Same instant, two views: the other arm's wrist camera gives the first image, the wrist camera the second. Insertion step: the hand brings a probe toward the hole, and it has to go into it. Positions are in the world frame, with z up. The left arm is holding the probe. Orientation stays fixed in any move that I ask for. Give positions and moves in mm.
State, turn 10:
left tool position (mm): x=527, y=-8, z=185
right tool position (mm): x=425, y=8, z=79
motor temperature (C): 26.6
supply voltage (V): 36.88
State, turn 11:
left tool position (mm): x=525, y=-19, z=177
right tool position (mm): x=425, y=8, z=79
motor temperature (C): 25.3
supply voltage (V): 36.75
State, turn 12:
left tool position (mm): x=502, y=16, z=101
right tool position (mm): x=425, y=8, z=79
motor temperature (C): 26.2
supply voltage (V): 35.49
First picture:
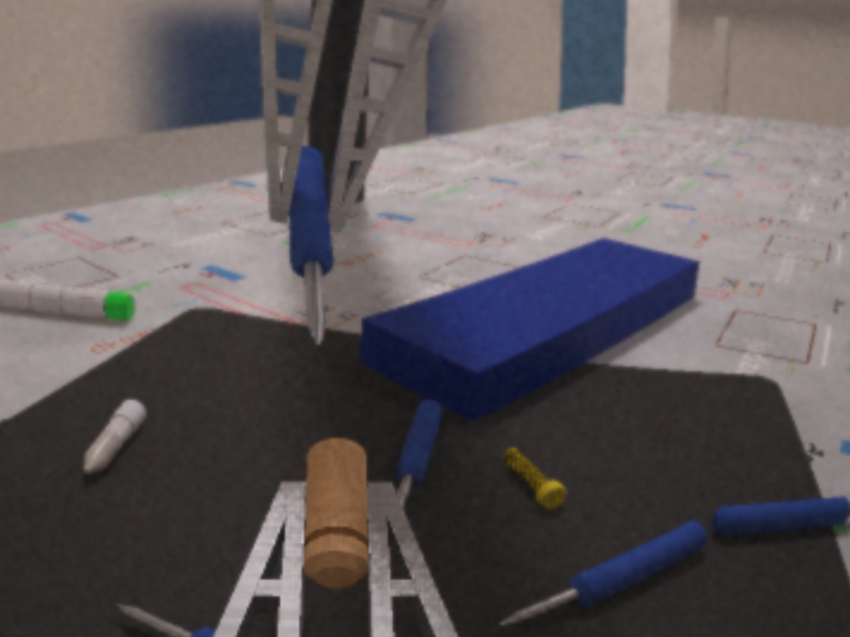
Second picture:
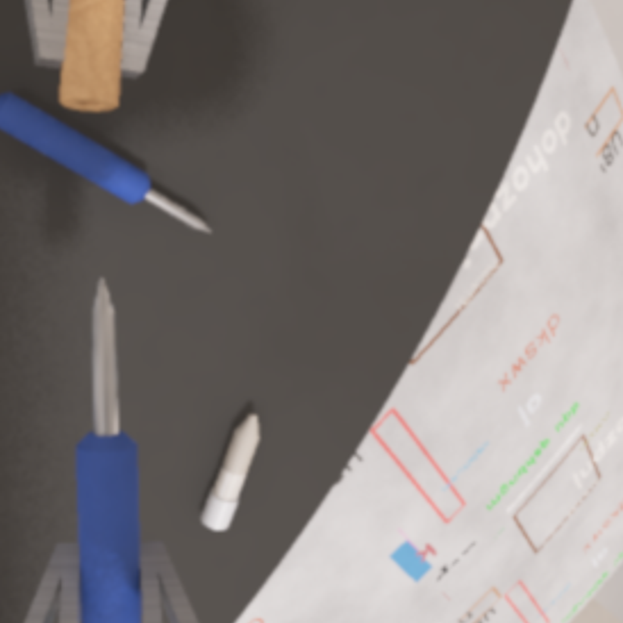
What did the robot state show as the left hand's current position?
x=502, y=16, z=101
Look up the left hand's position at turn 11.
x=525, y=-19, z=177
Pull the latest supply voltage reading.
35.49 V
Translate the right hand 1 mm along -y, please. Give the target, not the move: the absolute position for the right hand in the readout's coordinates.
x=425, y=7, z=79
